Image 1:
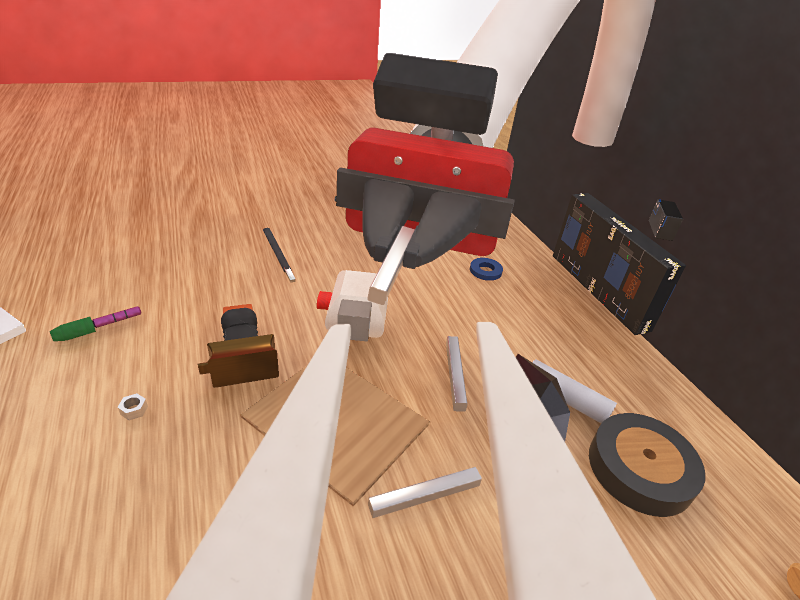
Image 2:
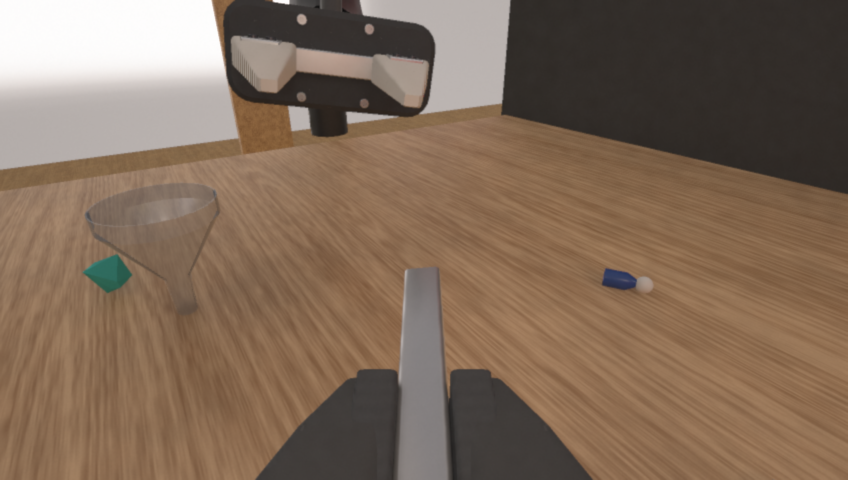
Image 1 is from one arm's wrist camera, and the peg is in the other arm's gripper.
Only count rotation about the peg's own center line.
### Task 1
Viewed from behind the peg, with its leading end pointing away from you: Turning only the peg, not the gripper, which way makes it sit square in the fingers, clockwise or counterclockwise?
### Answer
Clockwise
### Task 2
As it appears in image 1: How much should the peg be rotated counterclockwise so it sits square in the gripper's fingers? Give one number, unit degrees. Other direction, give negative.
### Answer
+6
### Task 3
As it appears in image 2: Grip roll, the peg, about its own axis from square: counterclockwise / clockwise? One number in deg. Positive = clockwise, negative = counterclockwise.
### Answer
-6
